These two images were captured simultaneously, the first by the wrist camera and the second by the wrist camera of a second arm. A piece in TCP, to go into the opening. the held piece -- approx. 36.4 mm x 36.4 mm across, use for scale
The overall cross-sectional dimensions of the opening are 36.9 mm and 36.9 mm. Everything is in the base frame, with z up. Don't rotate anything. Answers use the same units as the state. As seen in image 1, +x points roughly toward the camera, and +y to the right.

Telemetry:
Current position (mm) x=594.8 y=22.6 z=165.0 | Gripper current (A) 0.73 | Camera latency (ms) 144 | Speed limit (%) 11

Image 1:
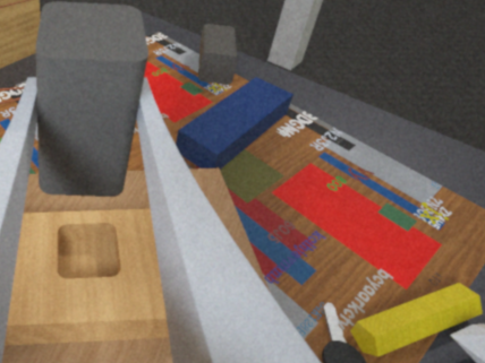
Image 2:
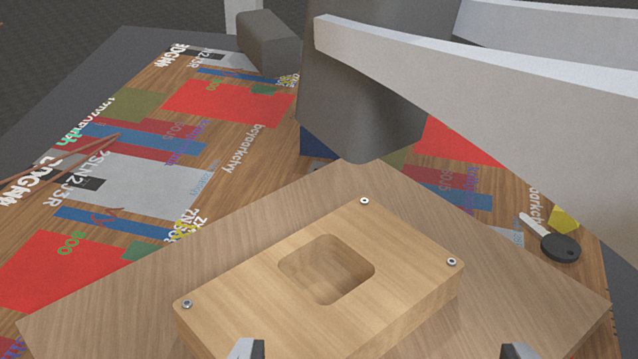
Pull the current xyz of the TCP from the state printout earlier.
x=594.8 y=22.6 z=165.0
